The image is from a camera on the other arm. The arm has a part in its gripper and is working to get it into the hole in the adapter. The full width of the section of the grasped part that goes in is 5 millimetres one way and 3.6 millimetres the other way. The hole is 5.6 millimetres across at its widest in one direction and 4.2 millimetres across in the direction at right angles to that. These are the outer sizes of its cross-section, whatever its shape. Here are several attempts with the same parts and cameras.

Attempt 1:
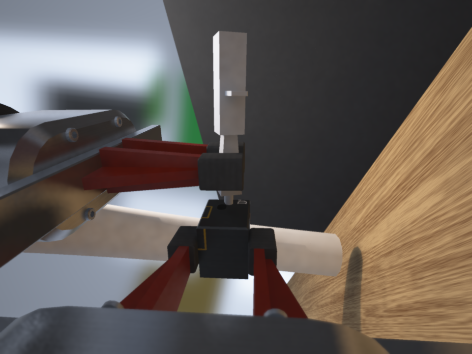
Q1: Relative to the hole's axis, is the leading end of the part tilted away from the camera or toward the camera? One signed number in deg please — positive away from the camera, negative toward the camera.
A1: -1
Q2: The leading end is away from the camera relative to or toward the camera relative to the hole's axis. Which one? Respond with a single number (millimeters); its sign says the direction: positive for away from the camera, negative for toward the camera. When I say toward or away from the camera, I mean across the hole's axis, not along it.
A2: -1.1
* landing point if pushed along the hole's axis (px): (228, 207)
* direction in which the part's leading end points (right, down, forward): [-0.01, 0.95, 0.31]

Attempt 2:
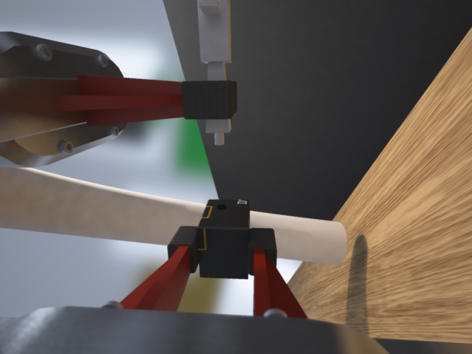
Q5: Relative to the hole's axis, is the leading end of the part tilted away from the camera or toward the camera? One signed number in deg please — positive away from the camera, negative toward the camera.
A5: 0
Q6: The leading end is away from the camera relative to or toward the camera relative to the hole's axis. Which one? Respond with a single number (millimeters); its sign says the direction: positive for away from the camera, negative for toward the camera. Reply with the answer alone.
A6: 0.0
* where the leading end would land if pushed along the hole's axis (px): (221, 207)
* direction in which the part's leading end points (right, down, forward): [0.01, 0.94, 0.34]

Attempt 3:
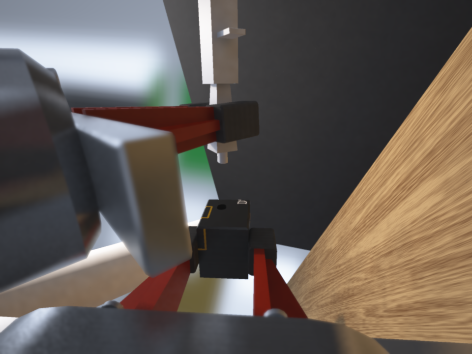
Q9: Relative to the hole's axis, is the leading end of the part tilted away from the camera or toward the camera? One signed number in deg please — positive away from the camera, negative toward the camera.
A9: 0
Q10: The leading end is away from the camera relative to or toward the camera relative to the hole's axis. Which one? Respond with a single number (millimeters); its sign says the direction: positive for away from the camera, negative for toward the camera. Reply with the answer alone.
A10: -1.2
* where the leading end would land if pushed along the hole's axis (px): (224, 208)
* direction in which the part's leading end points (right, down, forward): [0.01, 0.94, 0.34]

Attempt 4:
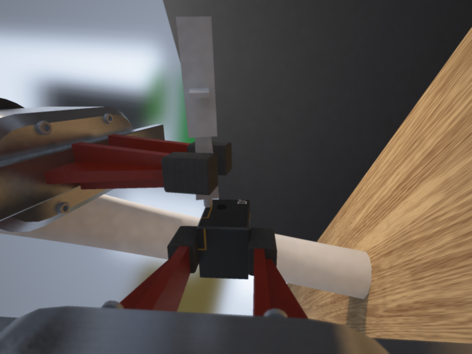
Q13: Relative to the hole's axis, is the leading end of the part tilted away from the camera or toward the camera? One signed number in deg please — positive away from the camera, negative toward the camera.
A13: 7
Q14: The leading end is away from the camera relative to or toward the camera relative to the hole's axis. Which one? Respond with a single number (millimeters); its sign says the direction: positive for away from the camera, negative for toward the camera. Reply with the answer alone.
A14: -6.8
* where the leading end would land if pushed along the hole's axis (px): (208, 214)
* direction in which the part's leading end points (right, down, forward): [0.02, 0.89, 0.45]

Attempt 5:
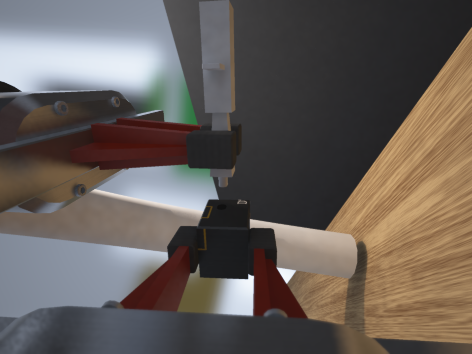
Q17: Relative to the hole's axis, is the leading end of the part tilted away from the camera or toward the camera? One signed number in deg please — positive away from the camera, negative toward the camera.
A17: 0
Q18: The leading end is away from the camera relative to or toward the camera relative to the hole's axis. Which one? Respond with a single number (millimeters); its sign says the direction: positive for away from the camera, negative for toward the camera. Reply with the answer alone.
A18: -1.8
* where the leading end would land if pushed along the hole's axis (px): (224, 208)
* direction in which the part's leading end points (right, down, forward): [0.02, 0.94, 0.33]

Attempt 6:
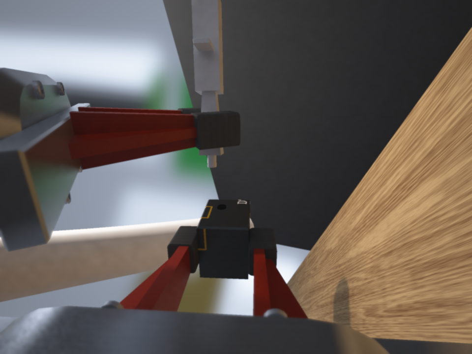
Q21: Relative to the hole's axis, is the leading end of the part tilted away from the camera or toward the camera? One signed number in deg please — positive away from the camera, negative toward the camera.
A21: -10
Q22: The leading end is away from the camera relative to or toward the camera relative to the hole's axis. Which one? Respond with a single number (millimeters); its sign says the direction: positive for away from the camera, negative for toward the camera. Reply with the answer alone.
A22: 2.1
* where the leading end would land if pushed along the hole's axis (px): (214, 205)
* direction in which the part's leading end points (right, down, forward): [0.01, 0.99, 0.17]

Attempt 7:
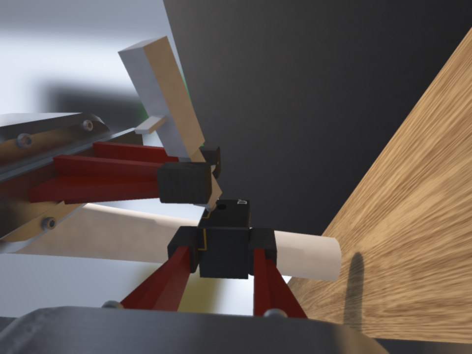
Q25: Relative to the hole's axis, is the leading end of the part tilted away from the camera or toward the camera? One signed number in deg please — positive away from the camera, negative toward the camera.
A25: 17
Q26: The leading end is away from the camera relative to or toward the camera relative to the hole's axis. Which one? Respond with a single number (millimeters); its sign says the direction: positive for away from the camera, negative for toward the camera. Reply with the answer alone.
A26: -3.4
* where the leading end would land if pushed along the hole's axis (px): (211, 210)
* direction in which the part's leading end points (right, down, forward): [0.24, 0.77, 0.59]

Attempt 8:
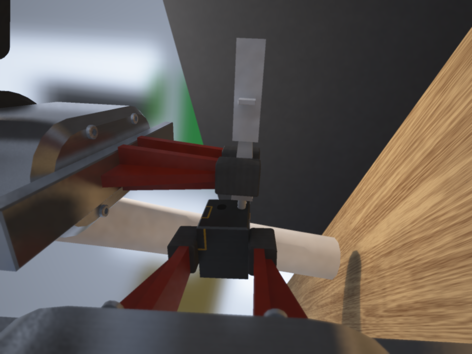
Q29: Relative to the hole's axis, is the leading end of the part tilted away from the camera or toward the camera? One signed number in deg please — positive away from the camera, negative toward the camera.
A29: 1
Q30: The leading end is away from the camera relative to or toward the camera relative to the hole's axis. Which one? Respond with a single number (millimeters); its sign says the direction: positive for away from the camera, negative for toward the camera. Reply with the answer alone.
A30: -0.9
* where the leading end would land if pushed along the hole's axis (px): (241, 207)
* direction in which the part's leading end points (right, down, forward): [-0.05, 0.93, 0.35]
